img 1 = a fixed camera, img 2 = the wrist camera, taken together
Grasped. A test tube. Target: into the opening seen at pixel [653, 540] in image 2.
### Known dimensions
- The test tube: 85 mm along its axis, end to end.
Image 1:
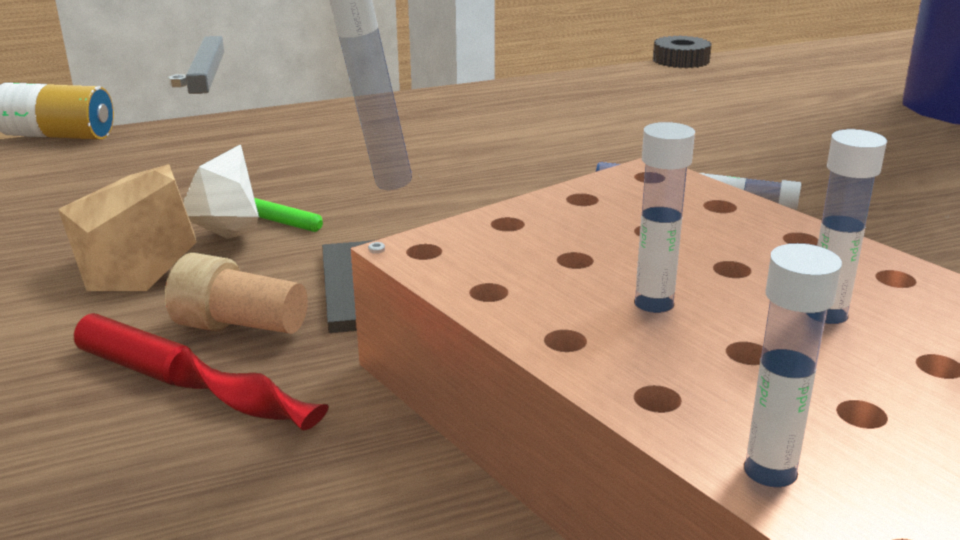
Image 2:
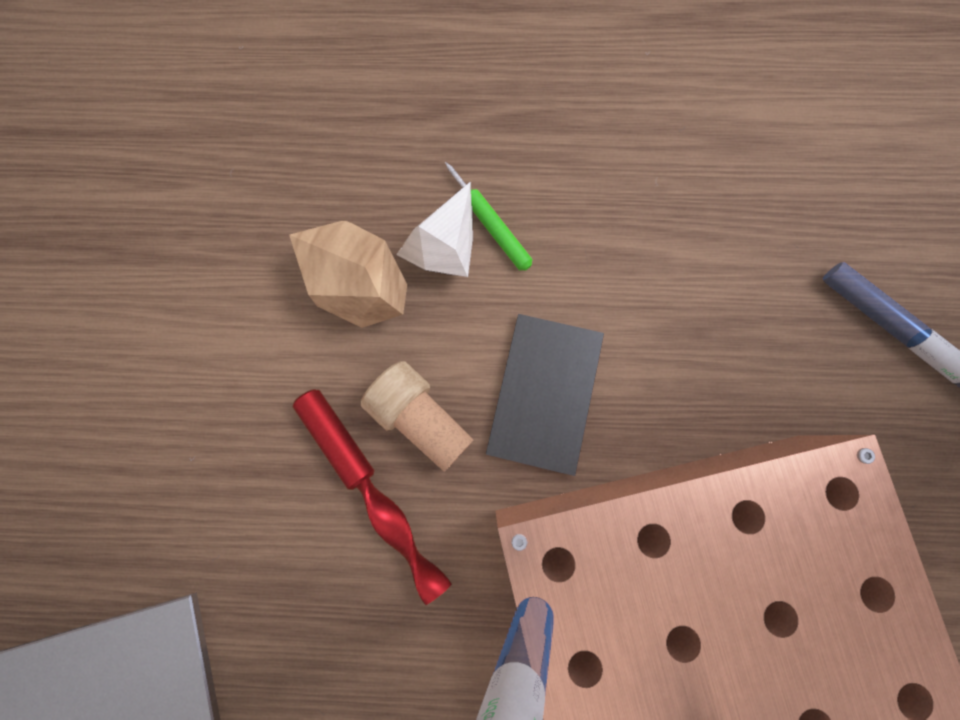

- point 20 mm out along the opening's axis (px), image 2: (678, 555)
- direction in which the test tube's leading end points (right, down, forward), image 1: [0.17, 0.85, 0.51]
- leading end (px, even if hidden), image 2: (534, 616)
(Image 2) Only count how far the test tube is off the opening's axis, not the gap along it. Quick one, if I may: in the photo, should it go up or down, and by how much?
Up, 13.9 mm
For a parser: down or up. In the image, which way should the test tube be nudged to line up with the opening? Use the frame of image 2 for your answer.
up
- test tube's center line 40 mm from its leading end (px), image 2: (517, 688)
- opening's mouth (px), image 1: (507, 224)
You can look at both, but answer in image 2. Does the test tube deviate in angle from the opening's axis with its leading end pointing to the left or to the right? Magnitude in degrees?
right, 10°
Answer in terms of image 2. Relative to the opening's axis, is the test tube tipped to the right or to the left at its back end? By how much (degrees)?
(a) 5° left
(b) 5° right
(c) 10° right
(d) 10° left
d
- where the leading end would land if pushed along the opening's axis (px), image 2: (526, 587)
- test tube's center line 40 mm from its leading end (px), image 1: (359, 37)
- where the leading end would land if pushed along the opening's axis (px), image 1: (399, 267)
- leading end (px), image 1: (394, 182)
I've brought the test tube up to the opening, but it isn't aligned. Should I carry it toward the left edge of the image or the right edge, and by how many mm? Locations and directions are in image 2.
The right edge, 39.8 mm
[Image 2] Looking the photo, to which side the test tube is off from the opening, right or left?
Left
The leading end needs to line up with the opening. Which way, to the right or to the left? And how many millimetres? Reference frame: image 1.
right, 31.9 mm
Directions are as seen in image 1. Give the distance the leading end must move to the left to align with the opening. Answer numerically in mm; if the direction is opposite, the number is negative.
-31.9
